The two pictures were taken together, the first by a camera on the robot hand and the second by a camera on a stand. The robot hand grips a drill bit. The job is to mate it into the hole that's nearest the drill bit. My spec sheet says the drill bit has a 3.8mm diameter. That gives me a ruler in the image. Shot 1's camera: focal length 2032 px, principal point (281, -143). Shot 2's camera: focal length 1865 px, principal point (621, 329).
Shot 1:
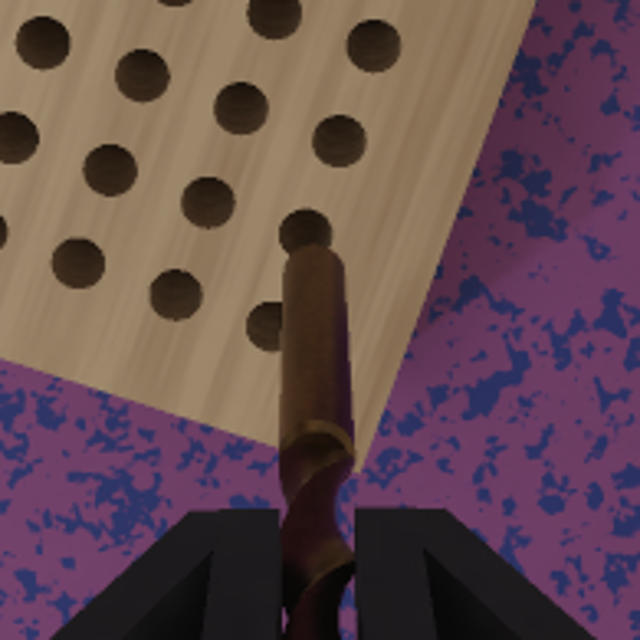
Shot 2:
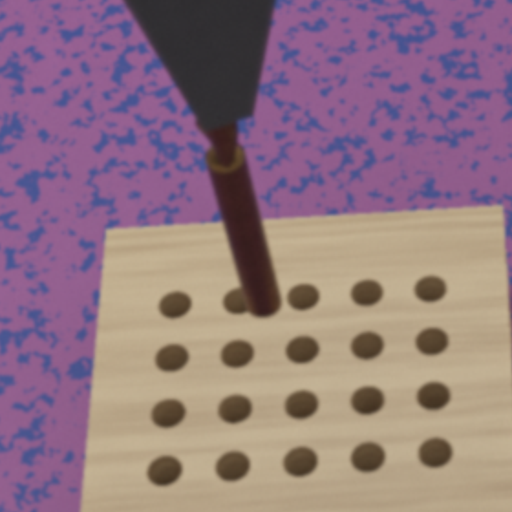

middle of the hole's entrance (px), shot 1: (339, 141)
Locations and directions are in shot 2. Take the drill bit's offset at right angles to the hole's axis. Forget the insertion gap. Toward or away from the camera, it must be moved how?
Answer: Toward the camera
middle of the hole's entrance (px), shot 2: (300, 461)
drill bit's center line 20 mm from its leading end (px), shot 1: (316, 419)
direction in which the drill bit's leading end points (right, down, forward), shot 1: [0.01, -0.17, 0.99]
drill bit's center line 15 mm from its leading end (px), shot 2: (240, 215)
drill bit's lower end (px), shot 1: (314, 272)
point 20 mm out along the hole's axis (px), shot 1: (345, 237)
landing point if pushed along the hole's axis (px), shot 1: (312, 130)
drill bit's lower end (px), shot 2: (264, 305)
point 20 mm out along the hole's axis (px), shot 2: (274, 366)
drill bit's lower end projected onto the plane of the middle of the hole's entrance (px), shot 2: (301, 445)
